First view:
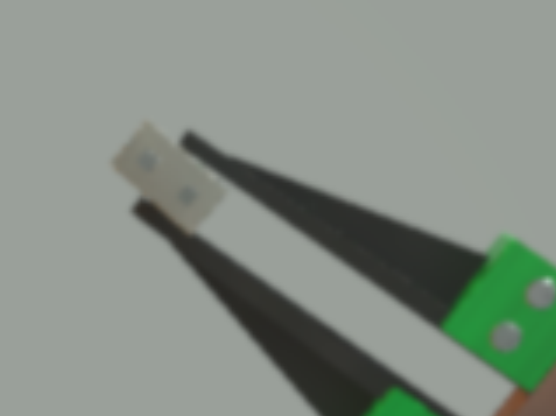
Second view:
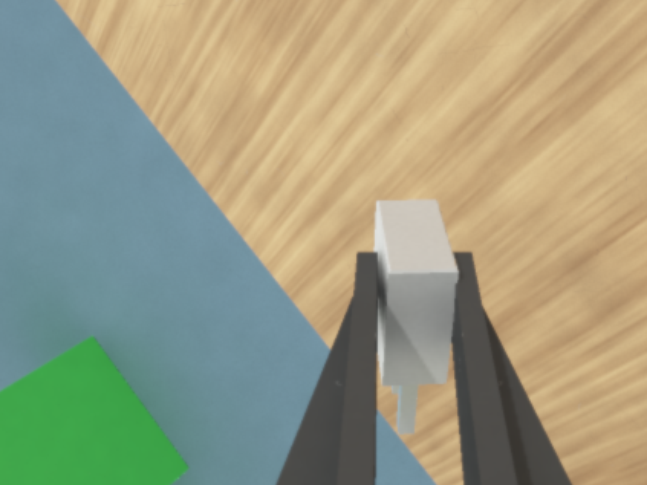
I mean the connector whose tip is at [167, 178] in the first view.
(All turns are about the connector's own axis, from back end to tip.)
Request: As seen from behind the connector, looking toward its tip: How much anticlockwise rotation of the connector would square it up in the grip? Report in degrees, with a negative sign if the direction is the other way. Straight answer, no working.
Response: -5.8
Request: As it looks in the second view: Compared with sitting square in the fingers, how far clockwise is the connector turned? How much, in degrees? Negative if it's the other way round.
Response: -5.8
